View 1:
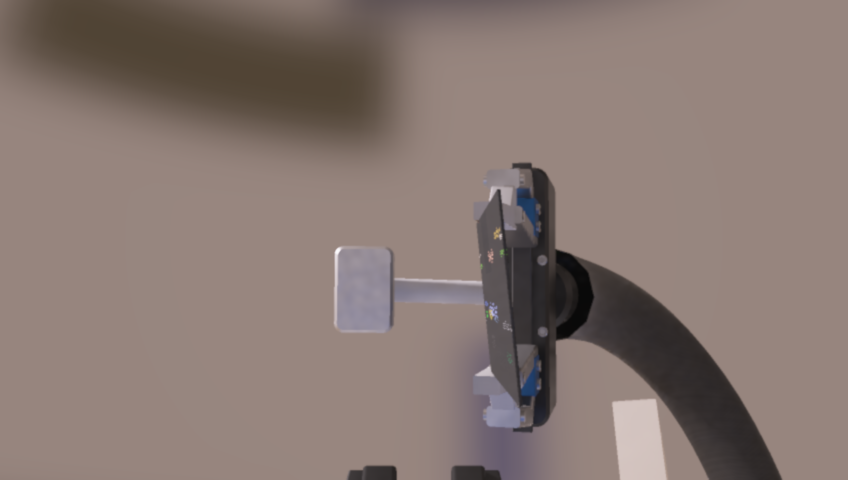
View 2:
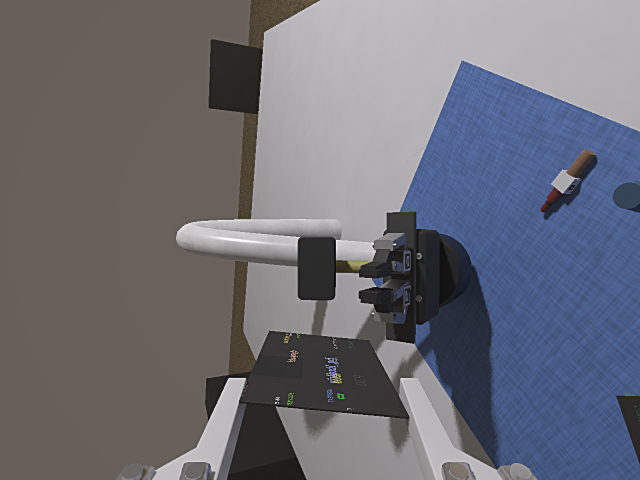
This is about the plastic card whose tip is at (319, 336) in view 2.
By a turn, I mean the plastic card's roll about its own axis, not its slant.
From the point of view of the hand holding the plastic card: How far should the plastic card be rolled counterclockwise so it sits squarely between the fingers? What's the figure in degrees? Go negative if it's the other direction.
6
